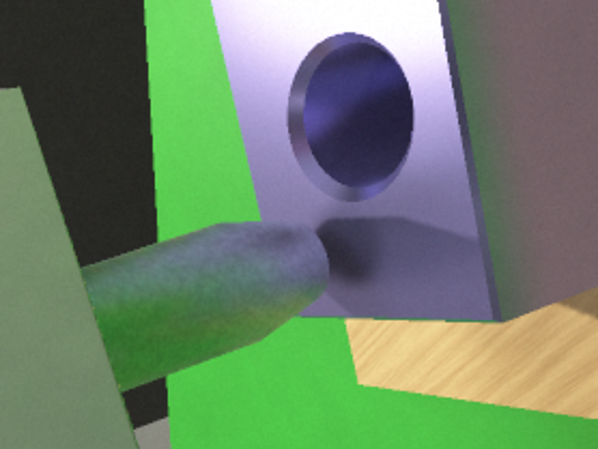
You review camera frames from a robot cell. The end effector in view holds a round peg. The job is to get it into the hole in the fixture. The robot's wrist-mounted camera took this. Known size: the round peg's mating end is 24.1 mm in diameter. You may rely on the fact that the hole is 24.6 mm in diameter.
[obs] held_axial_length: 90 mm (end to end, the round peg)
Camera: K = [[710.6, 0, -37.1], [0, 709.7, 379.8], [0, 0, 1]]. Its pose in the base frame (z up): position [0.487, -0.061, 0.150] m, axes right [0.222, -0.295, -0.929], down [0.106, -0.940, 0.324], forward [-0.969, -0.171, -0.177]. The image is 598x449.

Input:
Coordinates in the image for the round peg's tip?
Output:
(296, 262)
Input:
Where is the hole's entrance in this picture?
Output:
(344, 120)
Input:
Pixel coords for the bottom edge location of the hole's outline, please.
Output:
(362, 188)
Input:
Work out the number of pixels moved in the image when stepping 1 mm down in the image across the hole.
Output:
5.8
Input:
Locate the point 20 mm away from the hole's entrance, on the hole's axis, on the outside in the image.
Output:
(245, 151)
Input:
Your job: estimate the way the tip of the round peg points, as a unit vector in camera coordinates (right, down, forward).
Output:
[0.93, -0.32, 0.18]
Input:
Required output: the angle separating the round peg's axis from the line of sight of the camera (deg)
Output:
53°
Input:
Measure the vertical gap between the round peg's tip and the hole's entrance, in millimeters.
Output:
5.8 mm
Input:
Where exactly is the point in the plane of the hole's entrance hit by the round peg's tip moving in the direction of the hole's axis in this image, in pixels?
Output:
(321, 253)
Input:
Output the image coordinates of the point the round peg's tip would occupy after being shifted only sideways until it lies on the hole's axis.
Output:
(316, 129)
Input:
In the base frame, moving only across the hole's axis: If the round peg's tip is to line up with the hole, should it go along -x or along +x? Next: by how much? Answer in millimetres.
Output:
+x, 12.3 mm
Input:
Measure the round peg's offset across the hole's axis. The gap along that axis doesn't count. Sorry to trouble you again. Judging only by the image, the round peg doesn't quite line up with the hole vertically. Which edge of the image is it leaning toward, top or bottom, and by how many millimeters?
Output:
Bottom, 21.9 mm
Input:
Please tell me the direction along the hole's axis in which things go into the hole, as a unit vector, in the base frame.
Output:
[0.00, 0.00, -1.00]
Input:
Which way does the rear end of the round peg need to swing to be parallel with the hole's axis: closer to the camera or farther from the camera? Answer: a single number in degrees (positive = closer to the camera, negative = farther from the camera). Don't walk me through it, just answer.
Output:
0
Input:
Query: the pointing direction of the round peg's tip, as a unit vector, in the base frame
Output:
[0.00, 0.00, -1.00]
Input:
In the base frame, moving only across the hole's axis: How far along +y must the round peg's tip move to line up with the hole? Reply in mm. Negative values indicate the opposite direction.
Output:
23.0
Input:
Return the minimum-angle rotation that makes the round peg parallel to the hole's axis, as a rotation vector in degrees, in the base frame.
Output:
[0, 0, 0]
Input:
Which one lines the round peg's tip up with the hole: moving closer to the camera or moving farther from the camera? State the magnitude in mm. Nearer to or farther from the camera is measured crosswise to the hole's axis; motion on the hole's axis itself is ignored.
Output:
Closer, 14.1 mm
